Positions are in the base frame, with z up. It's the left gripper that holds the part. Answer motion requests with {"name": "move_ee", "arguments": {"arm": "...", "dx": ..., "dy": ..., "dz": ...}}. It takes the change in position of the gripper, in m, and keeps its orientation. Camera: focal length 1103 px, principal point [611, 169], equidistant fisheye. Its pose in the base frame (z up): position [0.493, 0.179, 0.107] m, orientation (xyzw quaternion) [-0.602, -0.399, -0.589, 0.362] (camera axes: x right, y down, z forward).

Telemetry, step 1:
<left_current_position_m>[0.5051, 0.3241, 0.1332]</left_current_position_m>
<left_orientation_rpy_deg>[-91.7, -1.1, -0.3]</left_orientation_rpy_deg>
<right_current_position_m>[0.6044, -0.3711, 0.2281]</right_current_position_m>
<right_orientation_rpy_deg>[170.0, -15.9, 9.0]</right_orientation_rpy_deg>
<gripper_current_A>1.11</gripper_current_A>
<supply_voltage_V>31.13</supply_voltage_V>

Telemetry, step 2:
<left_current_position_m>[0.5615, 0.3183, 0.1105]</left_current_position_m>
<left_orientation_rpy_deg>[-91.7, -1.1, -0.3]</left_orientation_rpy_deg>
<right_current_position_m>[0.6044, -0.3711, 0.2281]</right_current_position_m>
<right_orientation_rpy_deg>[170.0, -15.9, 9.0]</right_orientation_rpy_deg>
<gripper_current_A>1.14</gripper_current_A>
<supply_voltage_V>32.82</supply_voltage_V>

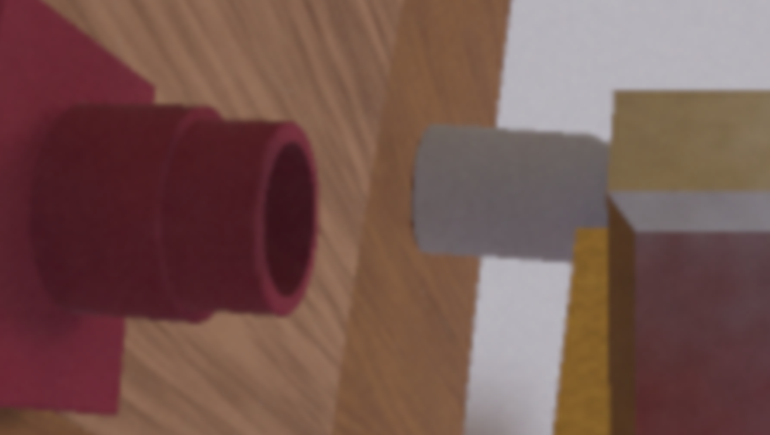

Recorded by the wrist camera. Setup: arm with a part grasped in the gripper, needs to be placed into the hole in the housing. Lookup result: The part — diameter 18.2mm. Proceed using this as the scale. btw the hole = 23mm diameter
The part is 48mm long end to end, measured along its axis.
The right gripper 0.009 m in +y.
{"name": "move_ee", "arguments": {"arm": "right", "dx": 0.0000, "dy": 0.0090, "dz": 0.0000}}
